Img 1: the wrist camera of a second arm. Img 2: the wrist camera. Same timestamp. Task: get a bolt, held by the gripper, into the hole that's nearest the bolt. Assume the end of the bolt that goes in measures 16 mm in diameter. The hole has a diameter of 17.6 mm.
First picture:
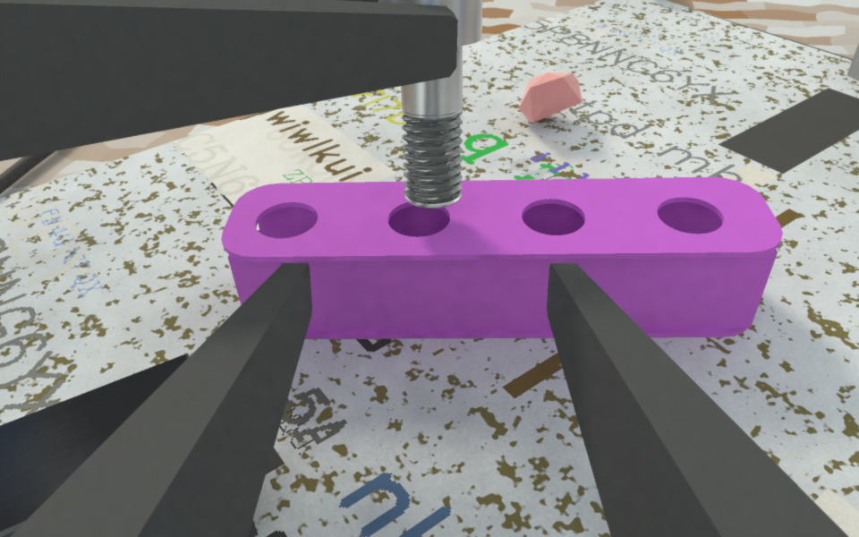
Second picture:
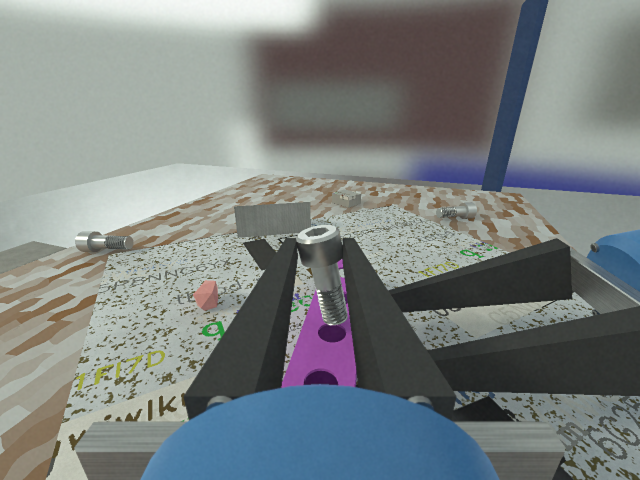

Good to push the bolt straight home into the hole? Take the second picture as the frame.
No. Swing the bolt's tail end 12° to the right and 2° toward the viewer, pivoting on its leading end. Shift the bolt 0.20 cm to the left and 0.40 cm toward the viewer. Then guide it straight in.
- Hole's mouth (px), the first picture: (419, 218)
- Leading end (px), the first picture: (433, 198)
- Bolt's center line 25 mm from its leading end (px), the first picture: (431, 106)
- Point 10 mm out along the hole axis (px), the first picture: (417, 188)
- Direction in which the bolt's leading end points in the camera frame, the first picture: [0.02, 0.88, 0.47]
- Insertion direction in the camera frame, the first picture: [0.03, 0.77, 0.64]
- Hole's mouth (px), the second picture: (332, 332)
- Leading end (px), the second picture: (335, 318)
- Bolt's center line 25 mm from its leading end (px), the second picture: (328, 283)
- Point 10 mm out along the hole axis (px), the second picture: (332, 319)
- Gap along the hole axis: 0.77 cm
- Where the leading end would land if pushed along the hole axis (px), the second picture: (335, 328)
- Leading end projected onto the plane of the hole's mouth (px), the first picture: (434, 221)

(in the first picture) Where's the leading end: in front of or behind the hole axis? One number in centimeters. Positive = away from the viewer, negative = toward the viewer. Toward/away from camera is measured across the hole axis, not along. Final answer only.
-0.18

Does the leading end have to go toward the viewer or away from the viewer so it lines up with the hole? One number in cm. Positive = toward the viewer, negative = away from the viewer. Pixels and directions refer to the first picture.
-0.18

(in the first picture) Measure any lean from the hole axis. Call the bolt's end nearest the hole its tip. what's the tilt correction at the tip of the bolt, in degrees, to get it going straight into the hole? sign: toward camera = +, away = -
-12°
